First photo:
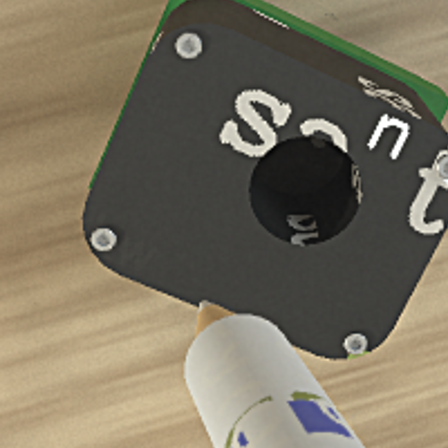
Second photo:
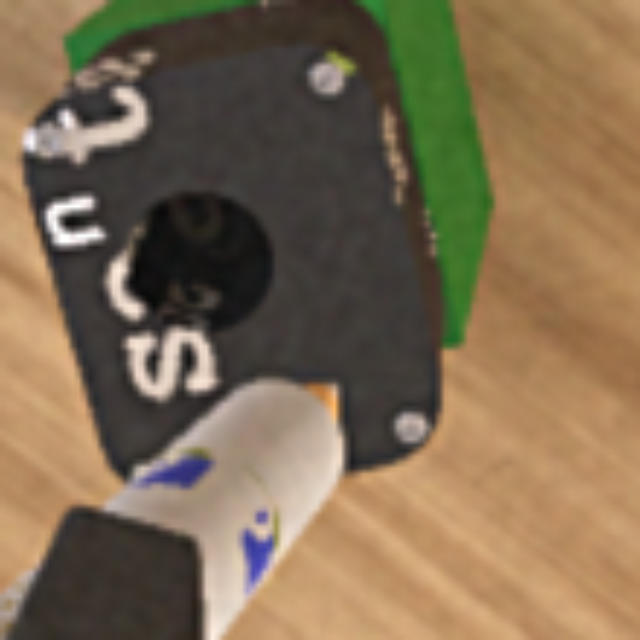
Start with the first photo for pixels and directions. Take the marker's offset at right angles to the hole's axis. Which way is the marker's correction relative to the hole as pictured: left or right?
Right
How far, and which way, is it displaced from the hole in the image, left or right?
18.0 mm left
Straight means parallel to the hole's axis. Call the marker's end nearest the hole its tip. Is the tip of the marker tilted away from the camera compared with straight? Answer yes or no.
yes
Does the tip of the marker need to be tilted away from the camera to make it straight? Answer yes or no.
no
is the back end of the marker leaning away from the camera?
no
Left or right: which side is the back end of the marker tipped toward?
Right
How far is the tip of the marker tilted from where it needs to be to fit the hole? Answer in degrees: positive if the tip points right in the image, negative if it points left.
-12°
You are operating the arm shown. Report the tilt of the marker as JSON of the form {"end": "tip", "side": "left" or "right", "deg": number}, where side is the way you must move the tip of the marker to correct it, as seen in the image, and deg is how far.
{"end": "tip", "side": "right", "deg": 12}
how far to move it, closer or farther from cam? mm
closer, 10.3 mm
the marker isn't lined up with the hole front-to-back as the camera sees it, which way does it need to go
forward, toward the camera
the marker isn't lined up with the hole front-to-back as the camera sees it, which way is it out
back, away from the camera
